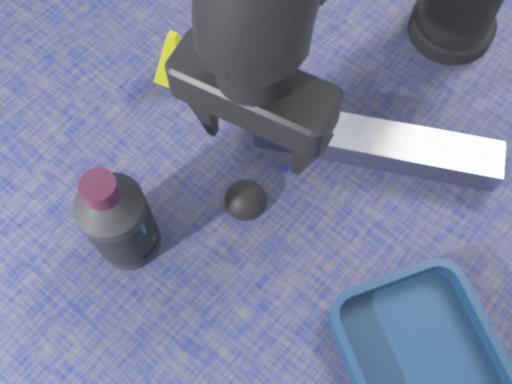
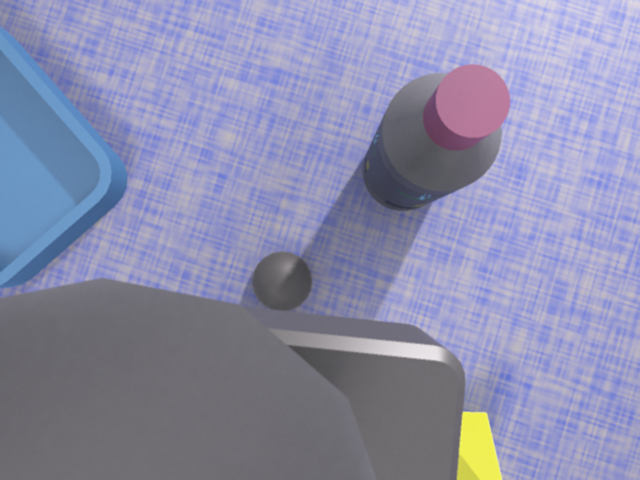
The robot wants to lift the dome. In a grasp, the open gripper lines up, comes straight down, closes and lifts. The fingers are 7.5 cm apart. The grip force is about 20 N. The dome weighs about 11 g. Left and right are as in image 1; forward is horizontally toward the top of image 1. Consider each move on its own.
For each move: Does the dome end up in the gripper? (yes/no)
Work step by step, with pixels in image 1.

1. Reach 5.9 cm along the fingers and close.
Open fingertips: (220, 164) and (290, 196)
Their height above the table: 0.4 cm
Way in: clear.
The fingers overlap it by 0.7 cm from their tips.
They only catch its edge, so the first finger pushes it aside.
Answer: no

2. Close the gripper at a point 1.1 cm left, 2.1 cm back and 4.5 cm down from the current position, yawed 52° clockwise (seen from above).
Open fingertips: (236, 158) and (250, 232)
Their height above the table: 1.8 cm
Way in: clear.
The fingers overlap it by 0.3 cm from their tips.
They meet a corner or a slope.
That's too steep for friction to hold.
Answer: no
